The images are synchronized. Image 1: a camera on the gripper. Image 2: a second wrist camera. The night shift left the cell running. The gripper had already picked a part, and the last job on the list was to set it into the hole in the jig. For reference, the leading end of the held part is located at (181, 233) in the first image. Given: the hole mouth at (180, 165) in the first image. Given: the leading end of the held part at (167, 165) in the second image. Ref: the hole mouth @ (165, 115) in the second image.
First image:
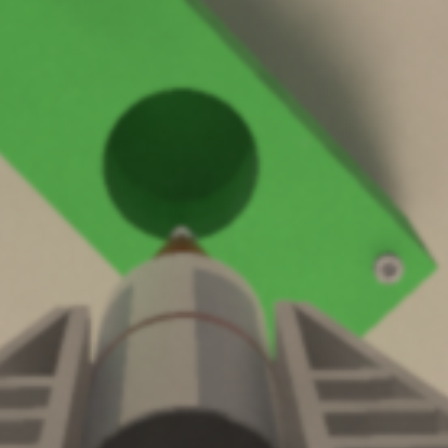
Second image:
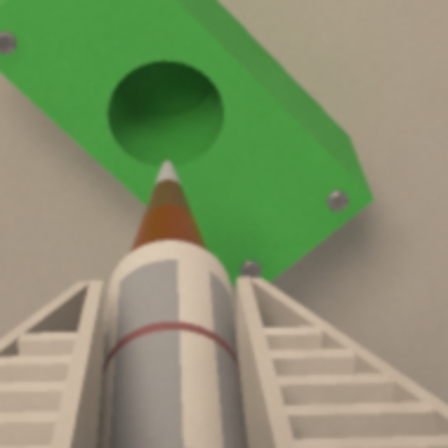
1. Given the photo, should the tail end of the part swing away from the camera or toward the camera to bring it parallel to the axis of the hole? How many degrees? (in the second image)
0.0°

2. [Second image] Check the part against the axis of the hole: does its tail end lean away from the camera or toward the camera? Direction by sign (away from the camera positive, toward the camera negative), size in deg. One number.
0.0

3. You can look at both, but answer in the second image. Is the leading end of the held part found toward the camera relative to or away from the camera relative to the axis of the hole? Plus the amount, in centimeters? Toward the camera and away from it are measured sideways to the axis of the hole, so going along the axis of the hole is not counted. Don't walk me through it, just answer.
0.3 cm toward

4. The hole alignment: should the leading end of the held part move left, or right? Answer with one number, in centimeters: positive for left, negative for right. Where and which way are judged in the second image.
0.0
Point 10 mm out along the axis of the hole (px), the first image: (181, 180)
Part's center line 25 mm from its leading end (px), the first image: (182, 291)
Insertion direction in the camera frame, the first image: [-0.03, -0.15, 0.99]
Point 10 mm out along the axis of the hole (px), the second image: (166, 136)
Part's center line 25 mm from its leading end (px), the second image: (168, 239)
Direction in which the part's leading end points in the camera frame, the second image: [-0.03, -0.40, 0.91]
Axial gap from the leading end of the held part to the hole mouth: 2.8 cm
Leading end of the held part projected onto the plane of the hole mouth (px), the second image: (166, 102)
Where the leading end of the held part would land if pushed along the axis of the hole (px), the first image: (180, 184)
